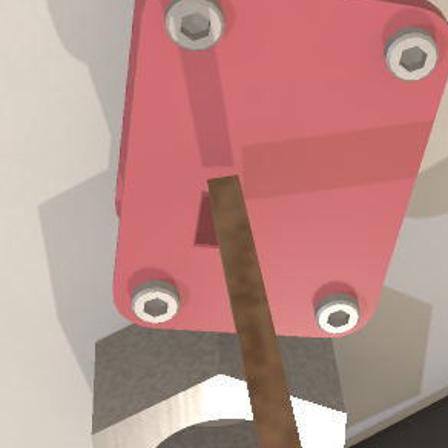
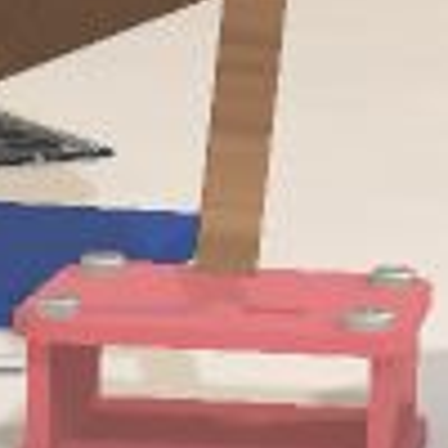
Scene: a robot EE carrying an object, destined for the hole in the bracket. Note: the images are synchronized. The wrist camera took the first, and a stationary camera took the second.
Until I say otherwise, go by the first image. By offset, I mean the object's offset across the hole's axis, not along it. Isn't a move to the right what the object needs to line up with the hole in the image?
No
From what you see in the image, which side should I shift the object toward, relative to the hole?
The left
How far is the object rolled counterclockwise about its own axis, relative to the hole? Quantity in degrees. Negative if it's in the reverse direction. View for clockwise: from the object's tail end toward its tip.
15.1
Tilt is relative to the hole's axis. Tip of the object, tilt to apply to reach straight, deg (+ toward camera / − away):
-5.3°
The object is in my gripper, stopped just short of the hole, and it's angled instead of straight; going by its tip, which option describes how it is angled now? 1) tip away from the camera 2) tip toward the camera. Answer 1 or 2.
2
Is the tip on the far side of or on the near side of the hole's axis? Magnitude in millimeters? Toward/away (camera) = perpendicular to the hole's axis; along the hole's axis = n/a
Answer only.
Near side, 6 mm
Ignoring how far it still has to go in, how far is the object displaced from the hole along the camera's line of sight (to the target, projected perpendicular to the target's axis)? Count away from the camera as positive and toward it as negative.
-6 mm
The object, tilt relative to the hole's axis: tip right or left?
Left
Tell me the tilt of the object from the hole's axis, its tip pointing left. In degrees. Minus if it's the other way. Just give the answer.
4.3
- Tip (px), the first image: (226, 202)
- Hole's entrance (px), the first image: (215, 220)
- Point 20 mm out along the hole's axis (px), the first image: (225, 328)
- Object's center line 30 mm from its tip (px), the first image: (268, 398)
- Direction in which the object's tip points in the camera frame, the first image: [-0.27, -0.72, 0.64]
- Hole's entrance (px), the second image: (272, 310)
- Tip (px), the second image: (225, 273)
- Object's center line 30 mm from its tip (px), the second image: (249, 47)
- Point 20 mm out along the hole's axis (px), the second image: (275, 160)
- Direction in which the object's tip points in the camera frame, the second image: [-0.11, 0.99, 0.04]
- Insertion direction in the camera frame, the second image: [-0.03, 0.99, 0.13]
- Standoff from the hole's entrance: 5 mm
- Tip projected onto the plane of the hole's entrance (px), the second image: (224, 307)
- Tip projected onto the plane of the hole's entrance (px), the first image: (224, 179)
